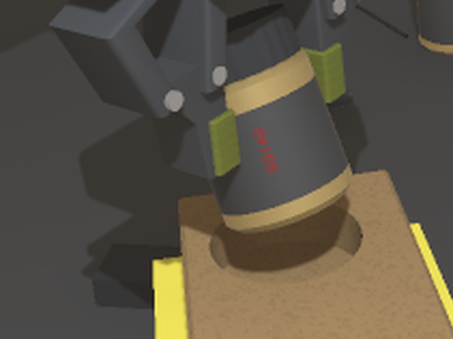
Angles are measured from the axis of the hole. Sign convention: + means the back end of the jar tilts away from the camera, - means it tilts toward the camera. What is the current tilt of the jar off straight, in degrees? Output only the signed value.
+16

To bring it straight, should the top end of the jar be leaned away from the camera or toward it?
Lean it 16 degrees toward the camera.

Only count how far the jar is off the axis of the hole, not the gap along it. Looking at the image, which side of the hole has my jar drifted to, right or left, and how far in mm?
Right, 2.4 mm

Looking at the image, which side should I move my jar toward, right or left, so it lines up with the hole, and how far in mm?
Left, 2.4 mm

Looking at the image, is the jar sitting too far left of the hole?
No

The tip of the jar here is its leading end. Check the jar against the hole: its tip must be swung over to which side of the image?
Left

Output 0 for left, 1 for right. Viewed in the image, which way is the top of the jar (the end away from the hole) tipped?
0

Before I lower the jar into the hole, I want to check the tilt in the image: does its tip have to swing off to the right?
No
